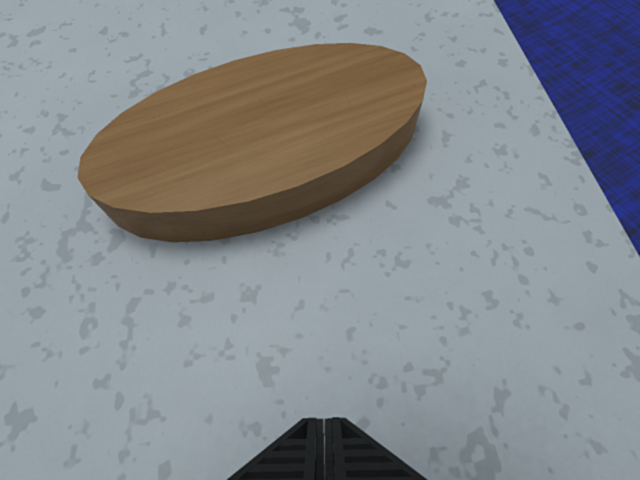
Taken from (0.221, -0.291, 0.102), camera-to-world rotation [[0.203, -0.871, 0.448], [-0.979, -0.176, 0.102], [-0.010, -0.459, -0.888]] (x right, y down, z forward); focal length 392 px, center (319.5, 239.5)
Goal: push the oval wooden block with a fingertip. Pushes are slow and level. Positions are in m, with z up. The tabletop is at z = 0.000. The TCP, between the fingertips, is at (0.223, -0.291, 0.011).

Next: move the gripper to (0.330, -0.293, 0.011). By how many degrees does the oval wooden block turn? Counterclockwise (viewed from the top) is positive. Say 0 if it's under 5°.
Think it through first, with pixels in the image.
The push goes from (324, 431) to (393, 81).
In the image, it goes mostly up.
The center of mass is at (266, 136). Projected to the push's height, it's at (265, 131).
The push's line passes right of the center of mass.
Pushing up, right of the center of mass, turns it counterclockwise.
Answer: 22
